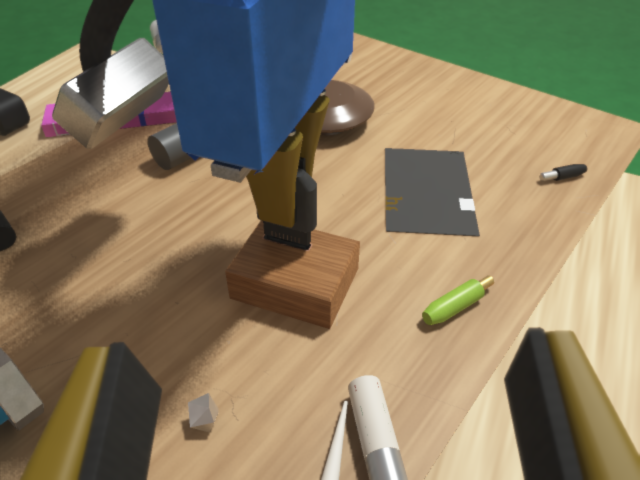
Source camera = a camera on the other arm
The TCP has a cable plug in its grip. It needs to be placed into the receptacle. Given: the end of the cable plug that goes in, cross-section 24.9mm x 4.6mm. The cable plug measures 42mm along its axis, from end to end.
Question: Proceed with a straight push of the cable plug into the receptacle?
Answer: Yes. It's lined up and straight, so slide it straight in.

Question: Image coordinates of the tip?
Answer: (287, 237)

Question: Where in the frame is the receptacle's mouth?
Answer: (287, 241)

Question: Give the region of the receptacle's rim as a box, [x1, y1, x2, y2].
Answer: [263, 232, 310, 250]

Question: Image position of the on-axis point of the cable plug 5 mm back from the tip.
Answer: (287, 230)

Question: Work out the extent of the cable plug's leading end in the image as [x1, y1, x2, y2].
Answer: [263, 228, 311, 246]

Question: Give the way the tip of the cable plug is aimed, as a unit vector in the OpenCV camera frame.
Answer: [-0.01, 0.73, 0.68]

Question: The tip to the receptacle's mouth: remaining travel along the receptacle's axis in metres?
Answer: 0.003 m
